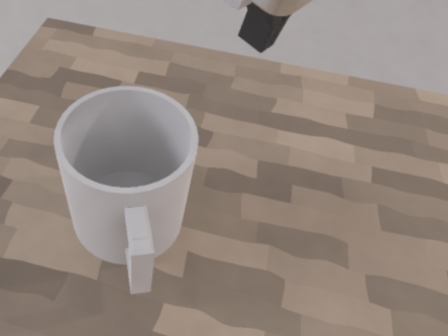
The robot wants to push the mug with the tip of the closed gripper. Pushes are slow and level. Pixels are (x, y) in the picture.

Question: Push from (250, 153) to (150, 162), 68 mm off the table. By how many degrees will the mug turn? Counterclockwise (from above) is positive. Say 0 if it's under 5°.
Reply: 0
